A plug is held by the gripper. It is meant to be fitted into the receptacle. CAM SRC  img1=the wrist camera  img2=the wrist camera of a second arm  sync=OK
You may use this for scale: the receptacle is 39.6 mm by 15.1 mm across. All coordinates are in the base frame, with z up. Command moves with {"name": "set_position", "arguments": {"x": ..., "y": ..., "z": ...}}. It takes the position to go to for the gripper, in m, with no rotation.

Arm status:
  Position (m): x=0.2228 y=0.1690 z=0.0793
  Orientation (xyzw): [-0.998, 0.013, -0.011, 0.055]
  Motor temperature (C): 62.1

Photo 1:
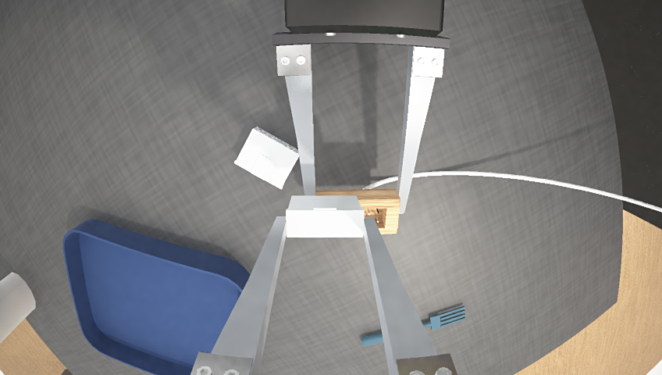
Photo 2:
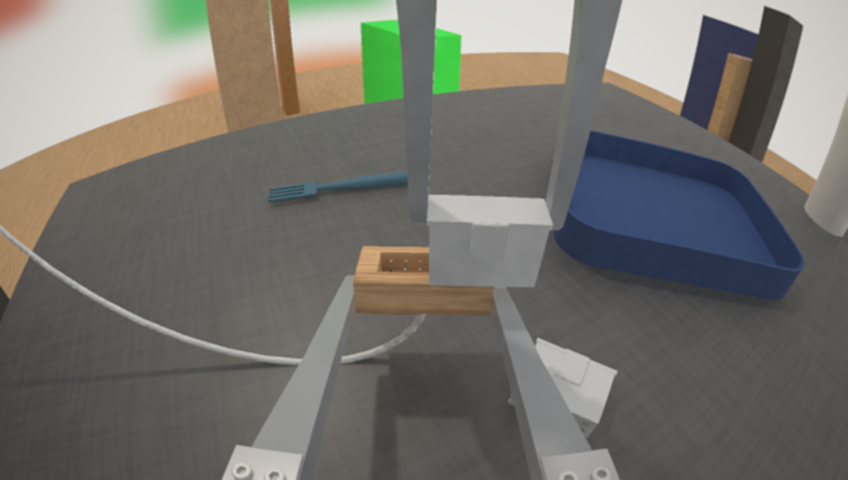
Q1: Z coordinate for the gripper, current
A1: 0.0793 m

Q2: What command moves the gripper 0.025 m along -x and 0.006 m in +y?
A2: {"name": "set_position", "arguments": {"x": 0.1978, "y": 0.1750, "z": 0.0793}}
